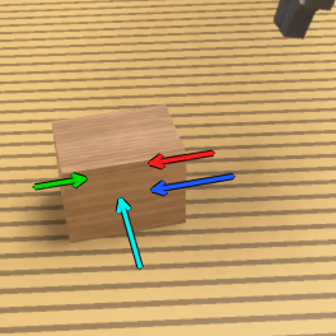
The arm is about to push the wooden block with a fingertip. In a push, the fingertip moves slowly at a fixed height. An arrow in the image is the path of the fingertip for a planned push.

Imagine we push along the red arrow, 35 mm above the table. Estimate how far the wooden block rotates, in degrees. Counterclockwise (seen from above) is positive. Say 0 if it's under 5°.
0

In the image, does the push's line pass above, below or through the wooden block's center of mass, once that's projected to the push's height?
Through it

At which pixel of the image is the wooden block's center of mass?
[119, 172]

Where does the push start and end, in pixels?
From [212, 153] to [151, 163]
